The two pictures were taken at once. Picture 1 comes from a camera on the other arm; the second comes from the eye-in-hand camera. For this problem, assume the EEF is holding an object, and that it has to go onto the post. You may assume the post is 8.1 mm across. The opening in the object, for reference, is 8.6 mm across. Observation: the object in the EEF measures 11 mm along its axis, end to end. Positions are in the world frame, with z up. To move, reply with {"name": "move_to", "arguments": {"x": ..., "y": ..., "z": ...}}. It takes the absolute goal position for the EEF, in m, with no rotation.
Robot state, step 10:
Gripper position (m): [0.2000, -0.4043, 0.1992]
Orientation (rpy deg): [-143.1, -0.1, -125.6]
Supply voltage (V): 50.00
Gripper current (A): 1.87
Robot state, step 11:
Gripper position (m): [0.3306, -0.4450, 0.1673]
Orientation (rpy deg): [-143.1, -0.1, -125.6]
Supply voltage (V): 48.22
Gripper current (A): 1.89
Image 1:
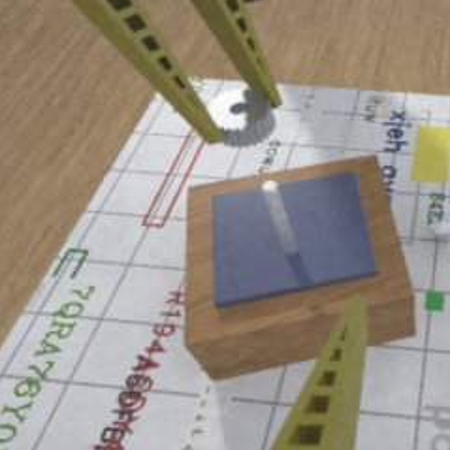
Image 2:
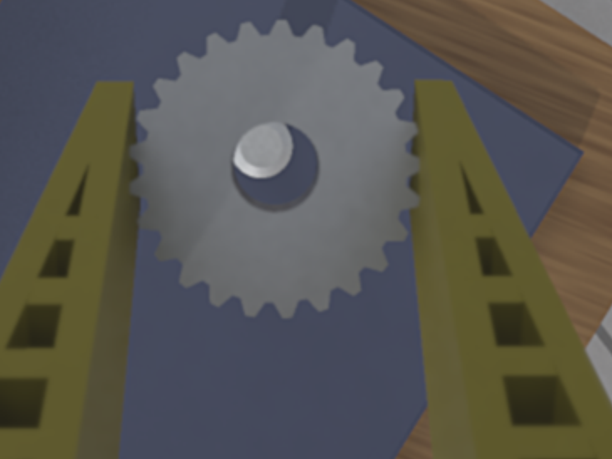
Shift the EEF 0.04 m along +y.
{"name": "move_to", "arguments": {"x": 0.3306, "y": -0.4050, "z": 0.1673}}
